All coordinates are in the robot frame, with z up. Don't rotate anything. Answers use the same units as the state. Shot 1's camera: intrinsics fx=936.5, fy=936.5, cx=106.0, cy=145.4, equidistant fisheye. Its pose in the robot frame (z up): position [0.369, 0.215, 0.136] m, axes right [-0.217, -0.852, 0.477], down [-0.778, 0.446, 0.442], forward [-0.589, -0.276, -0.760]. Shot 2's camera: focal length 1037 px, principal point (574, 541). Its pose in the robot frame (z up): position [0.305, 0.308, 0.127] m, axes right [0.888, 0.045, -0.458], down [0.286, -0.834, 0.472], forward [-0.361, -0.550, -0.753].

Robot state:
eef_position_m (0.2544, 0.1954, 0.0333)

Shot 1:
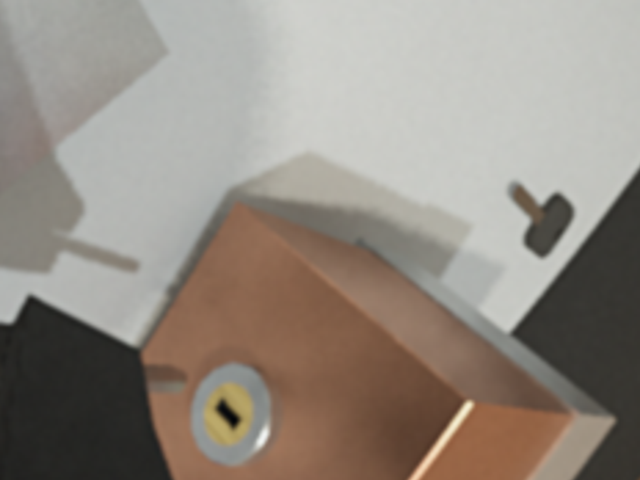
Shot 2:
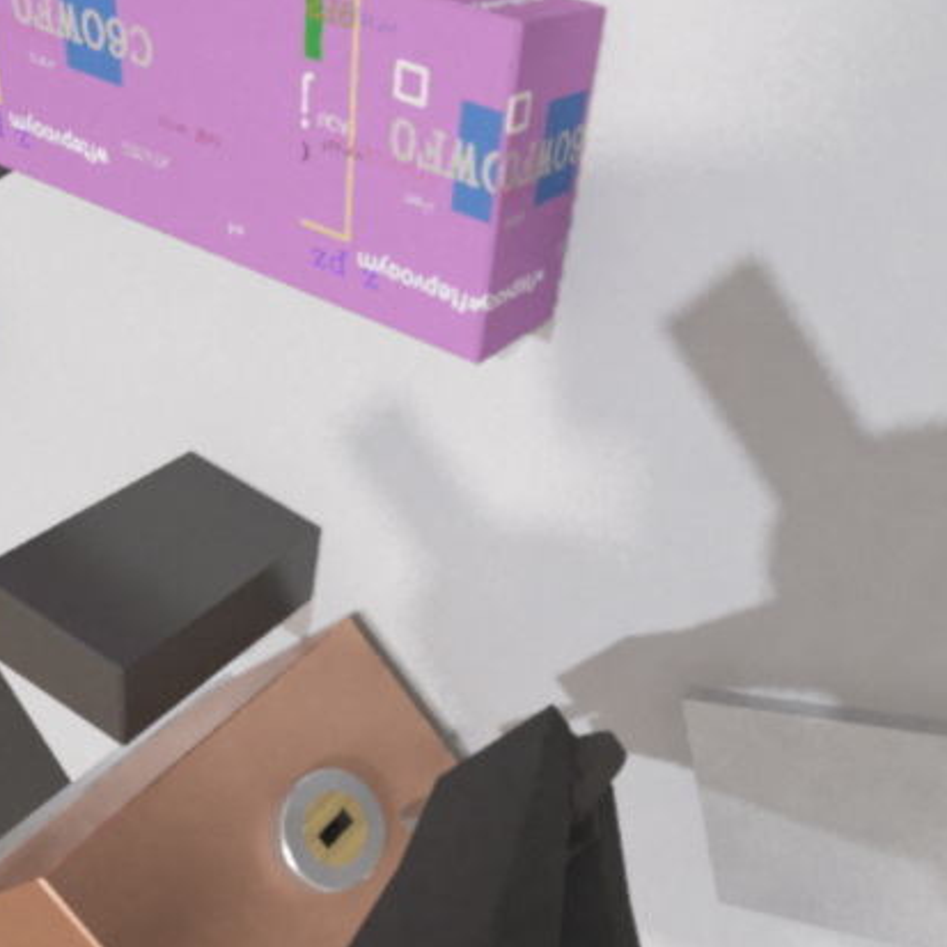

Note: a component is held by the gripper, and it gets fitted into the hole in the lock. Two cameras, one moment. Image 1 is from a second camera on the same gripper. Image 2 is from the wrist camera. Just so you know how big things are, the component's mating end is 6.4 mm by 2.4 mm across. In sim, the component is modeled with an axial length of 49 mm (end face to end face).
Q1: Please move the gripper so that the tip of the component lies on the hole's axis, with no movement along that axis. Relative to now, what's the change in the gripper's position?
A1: (-0.0025, 0.0027, 0.0049)
